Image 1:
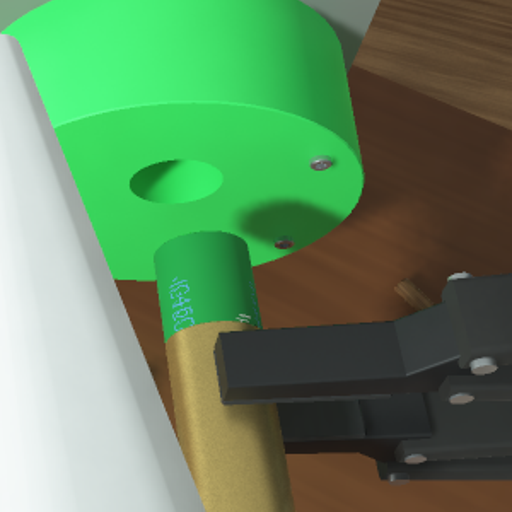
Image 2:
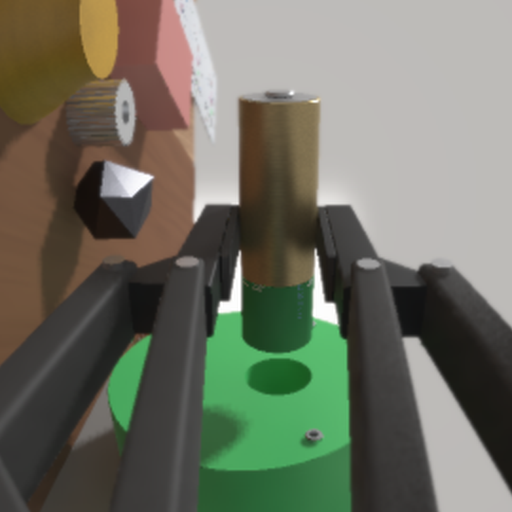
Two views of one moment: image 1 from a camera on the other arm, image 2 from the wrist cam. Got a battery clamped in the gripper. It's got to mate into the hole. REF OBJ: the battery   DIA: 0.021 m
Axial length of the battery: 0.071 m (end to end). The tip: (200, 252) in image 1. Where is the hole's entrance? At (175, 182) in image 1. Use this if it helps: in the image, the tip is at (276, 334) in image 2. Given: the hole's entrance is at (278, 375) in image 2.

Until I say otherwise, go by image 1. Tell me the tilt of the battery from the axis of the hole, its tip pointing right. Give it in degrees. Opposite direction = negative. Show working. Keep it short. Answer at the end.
Tip at (200, 252)
50 mm back along its center line: (234, 470)
If it were straight, that would be at (223, 472)
The difference has a component of 11.9 px right
At about 4.99 px/mm, that's 11.9 / 4.99 = 2.4 mm
Its back end leans asin(2.4 / 50) = 3° that way, so its tip points left
=> -3
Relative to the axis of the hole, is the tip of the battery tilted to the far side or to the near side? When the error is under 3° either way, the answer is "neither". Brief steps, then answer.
If it were straight, the battery would be seen about 65° from end-on
It's seen about 64° from end-on
Its back end leans 65 - 64 = 1° to the near side, so its tip points to the far side
=> neither
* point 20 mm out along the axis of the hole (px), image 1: (183, 261)
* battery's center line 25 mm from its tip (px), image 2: (277, 258)
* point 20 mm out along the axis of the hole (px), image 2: (277, 321)
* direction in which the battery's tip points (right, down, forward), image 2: [0.00, 0.95, 0.30]
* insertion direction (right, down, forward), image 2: [0.03, 0.97, 0.26]
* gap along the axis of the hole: 17.8 mm
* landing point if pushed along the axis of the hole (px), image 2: (277, 382)
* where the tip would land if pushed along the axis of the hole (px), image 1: (193, 182)
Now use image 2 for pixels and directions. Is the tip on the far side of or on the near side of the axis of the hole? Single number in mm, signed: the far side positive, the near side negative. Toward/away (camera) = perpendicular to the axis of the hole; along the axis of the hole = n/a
-4.0
